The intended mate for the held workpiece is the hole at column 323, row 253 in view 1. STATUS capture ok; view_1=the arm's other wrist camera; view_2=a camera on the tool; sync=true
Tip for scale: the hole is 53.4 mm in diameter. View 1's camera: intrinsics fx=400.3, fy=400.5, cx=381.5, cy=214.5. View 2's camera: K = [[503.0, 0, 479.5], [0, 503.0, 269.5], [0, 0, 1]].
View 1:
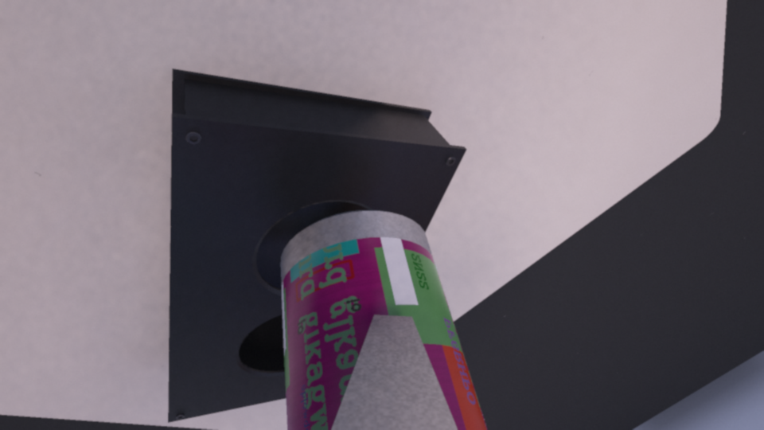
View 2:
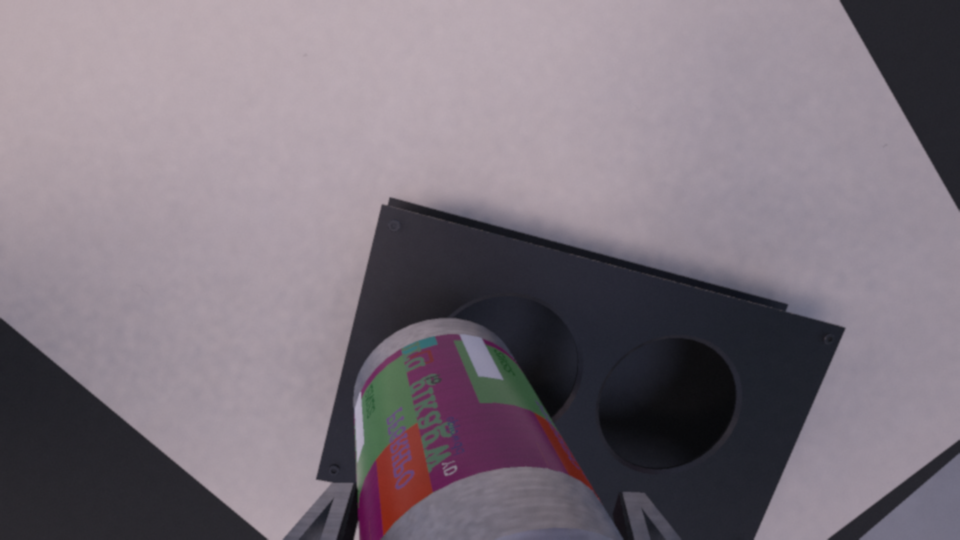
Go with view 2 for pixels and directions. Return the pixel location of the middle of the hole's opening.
(505, 369)
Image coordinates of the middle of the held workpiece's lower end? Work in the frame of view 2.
(437, 388)
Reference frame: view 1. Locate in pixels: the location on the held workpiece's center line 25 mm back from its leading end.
(367, 322)
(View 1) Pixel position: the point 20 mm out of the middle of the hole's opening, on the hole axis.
(337, 291)
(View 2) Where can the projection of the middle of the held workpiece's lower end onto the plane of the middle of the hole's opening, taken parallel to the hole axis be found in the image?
(436, 357)
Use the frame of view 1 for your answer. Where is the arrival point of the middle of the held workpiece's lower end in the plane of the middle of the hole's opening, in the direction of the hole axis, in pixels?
(335, 207)
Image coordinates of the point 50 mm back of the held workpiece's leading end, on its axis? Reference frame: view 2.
(478, 524)
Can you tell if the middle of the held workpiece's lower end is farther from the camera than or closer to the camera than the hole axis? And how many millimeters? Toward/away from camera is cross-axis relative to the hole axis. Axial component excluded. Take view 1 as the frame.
closer, 22.1 mm
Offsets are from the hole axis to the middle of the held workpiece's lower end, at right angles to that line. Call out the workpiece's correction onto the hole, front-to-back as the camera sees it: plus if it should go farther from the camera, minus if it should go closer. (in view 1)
+22.1 mm
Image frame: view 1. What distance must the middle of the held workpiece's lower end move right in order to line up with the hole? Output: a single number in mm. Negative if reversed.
-10.9
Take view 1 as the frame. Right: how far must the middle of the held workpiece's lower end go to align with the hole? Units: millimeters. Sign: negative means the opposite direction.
-10.9
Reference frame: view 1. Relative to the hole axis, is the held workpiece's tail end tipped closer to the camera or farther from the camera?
farther
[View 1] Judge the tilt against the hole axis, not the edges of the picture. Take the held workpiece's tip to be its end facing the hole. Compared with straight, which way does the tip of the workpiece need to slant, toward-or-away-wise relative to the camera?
Away from the camera
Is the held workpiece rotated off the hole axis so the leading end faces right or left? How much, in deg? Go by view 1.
right, 11°
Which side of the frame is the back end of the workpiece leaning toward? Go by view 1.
Left
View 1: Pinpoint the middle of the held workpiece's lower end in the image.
(355, 252)
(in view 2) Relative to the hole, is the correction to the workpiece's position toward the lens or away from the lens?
Away from the lens
